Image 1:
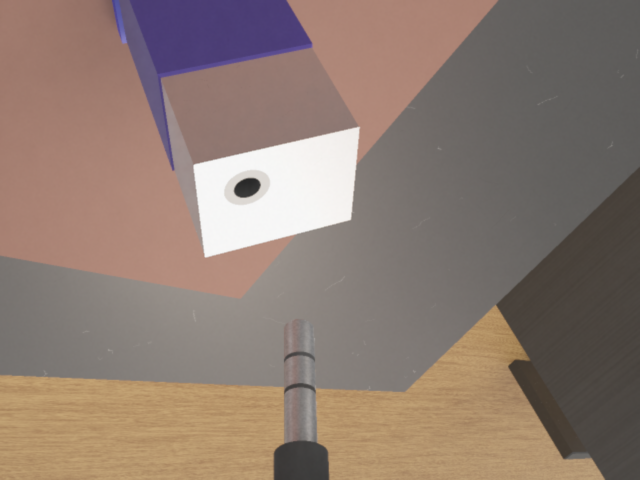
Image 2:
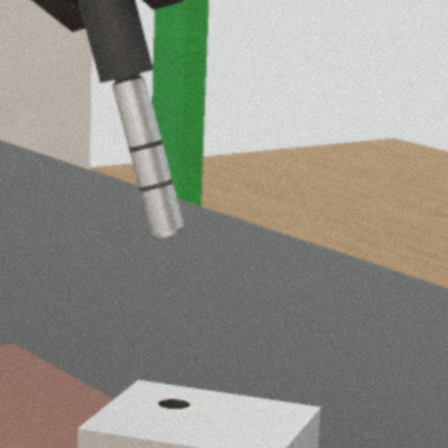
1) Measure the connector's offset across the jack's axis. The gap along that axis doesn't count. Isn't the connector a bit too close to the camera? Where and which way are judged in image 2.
Yes

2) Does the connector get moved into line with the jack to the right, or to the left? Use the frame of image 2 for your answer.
right

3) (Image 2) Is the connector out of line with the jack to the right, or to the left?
left

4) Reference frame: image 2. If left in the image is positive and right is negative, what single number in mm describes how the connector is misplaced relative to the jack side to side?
+2.1 mm

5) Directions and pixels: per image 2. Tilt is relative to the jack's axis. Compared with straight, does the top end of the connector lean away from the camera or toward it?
away

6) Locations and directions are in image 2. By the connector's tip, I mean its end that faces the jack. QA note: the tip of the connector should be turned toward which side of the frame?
Left

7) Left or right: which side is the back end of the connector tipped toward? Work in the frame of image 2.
Left

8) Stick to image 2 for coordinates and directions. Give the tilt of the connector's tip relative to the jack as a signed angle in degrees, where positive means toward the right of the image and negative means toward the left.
+16.8°
